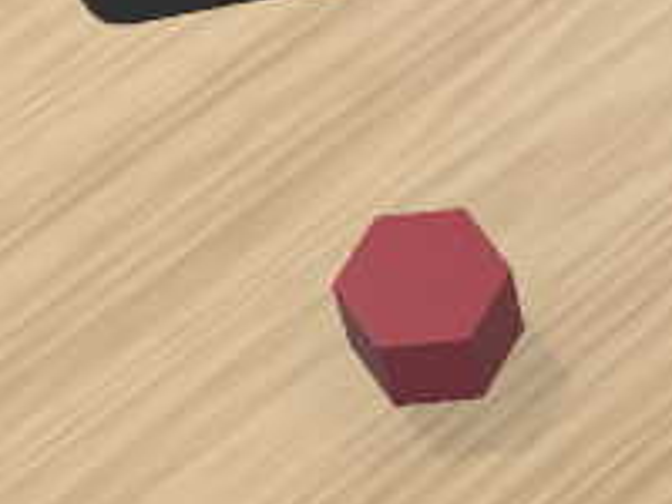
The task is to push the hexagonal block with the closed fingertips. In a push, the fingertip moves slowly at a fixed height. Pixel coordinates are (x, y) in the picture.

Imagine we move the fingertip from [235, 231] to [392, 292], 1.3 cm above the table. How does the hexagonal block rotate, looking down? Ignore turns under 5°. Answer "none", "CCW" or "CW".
none
